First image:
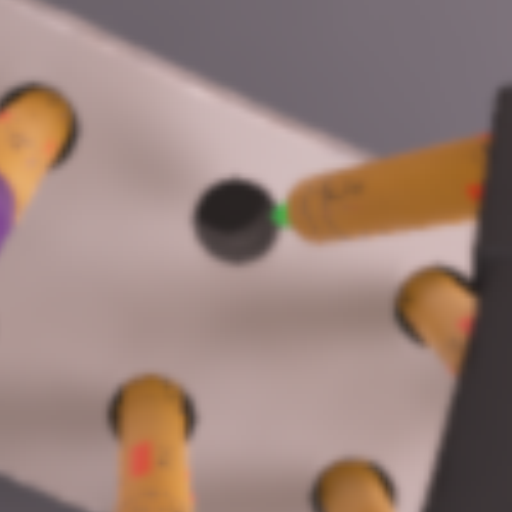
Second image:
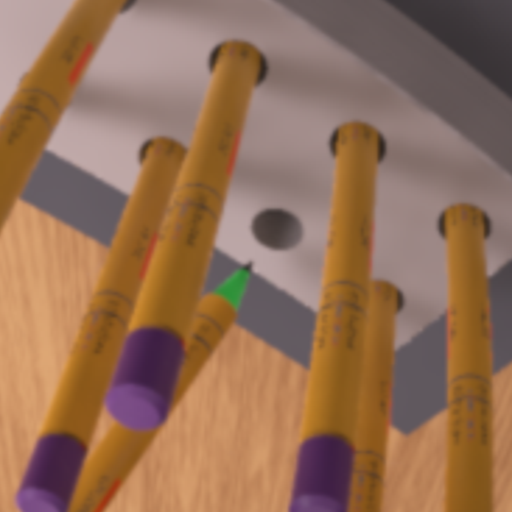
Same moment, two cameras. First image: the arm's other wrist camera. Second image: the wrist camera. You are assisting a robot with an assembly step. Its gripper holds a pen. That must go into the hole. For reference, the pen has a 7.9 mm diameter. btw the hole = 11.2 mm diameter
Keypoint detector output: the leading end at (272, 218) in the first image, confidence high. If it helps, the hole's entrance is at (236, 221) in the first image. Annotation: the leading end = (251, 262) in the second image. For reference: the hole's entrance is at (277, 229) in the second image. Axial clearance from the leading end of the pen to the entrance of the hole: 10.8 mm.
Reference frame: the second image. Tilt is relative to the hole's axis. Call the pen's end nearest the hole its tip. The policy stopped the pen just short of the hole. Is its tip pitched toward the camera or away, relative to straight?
Its tip is pitched toward the camera.
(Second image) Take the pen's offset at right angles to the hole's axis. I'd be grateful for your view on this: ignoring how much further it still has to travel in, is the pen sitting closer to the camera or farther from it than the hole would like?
farther
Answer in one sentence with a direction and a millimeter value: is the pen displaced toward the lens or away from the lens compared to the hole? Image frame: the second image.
It is displaced 1.7 mm away from the lens.
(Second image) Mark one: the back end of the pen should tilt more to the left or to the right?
right
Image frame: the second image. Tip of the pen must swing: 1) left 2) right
1
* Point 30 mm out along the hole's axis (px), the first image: (250, 256)
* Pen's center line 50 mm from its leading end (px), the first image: (460, 182)
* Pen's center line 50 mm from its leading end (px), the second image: (126, 441)
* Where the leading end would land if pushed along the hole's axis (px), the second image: (258, 231)
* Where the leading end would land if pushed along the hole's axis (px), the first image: (266, 207)
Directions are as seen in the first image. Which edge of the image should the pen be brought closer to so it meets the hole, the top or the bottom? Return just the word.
bottom
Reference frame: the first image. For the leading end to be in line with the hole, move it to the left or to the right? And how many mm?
Left, 3.8 mm
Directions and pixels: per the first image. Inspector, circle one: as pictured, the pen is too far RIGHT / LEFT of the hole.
Right
